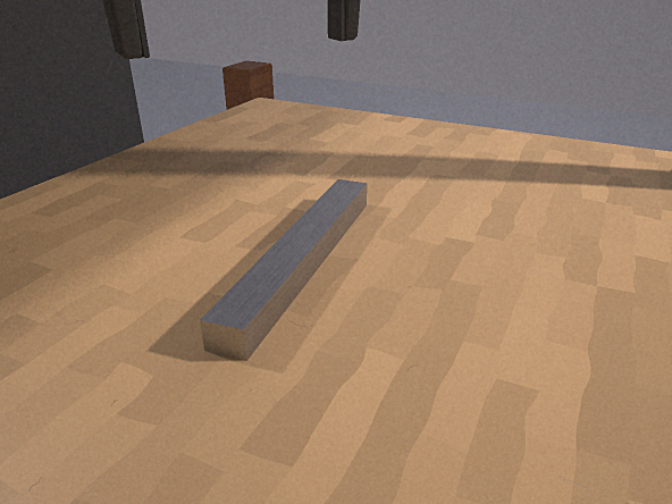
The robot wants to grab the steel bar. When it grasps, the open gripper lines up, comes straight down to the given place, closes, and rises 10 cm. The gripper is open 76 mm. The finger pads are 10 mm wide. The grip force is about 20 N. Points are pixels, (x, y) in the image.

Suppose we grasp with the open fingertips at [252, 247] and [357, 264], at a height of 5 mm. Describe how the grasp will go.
It's held firmly, and lifts cleanly.
